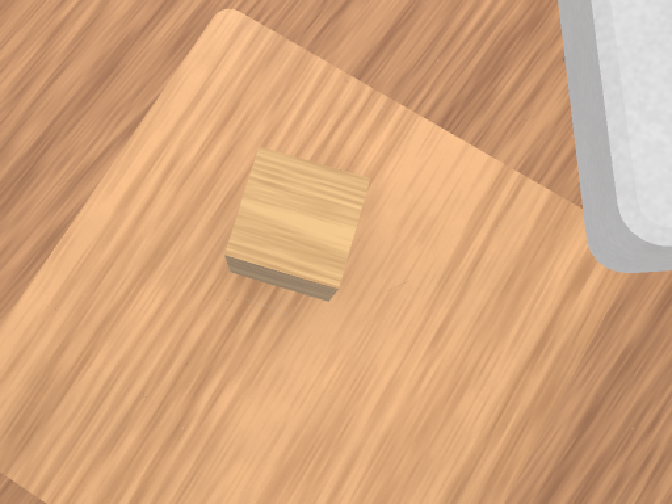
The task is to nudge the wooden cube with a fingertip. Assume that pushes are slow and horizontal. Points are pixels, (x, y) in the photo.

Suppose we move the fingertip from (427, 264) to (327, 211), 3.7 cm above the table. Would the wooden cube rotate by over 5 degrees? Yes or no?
Yes
